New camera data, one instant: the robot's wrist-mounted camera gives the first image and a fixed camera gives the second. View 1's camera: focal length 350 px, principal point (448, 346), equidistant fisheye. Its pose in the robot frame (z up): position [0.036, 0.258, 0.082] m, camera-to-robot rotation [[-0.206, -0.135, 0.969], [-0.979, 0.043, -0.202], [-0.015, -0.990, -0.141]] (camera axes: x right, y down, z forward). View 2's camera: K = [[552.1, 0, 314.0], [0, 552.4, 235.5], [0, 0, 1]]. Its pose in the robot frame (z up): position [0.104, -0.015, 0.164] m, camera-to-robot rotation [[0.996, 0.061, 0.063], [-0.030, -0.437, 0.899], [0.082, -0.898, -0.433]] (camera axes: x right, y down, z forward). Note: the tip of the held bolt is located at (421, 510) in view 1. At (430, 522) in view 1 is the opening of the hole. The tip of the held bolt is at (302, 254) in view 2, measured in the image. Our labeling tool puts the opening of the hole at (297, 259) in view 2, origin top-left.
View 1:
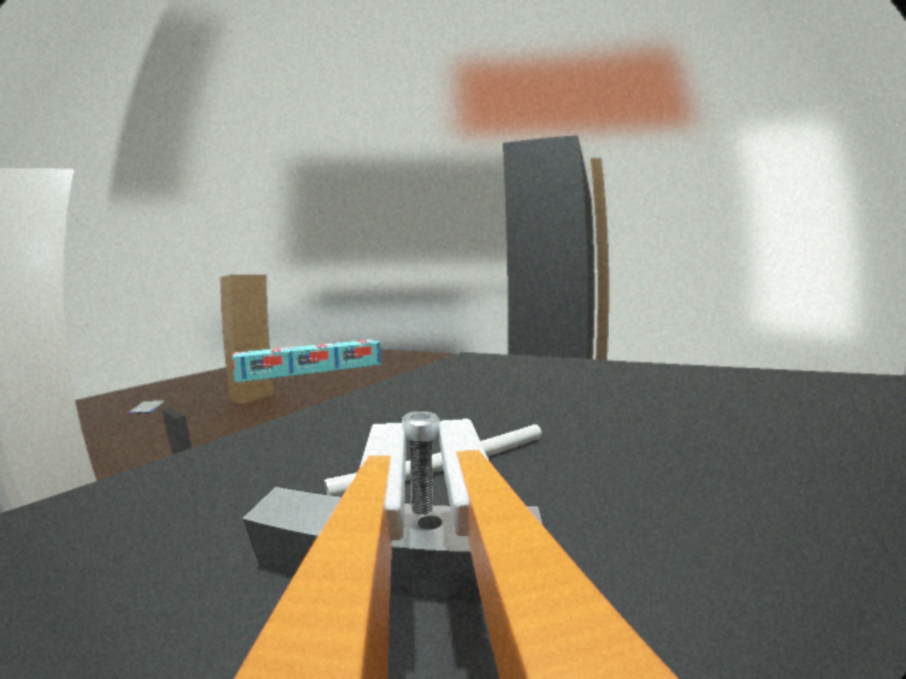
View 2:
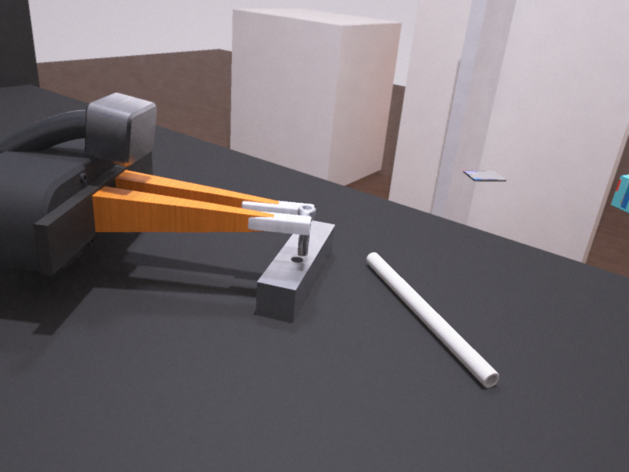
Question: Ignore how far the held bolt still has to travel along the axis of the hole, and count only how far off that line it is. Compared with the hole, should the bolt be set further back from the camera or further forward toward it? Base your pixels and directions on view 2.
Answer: Further forward
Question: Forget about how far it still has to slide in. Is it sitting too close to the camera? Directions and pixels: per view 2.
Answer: No
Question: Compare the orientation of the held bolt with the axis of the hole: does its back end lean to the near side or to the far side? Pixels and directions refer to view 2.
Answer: near side
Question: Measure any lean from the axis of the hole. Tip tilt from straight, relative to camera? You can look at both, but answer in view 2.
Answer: 1.8° away from the camera.
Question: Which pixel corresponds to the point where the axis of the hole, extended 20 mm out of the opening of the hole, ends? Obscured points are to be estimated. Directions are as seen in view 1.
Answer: (427, 458)
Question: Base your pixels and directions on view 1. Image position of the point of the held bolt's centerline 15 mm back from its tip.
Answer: (421, 462)
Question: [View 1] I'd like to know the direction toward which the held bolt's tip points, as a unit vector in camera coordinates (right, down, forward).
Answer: [-0.01, 0.99, 0.12]
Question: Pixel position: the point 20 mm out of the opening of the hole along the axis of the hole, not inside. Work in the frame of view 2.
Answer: (299, 225)
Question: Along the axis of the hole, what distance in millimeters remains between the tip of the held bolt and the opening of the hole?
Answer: 2.5 mm
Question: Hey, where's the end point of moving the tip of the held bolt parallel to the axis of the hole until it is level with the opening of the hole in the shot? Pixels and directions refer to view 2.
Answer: (302, 258)
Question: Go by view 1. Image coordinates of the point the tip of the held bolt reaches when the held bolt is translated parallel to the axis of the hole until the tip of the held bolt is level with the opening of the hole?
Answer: (422, 517)
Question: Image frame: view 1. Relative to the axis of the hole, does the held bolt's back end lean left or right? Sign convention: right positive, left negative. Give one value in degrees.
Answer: +1.8
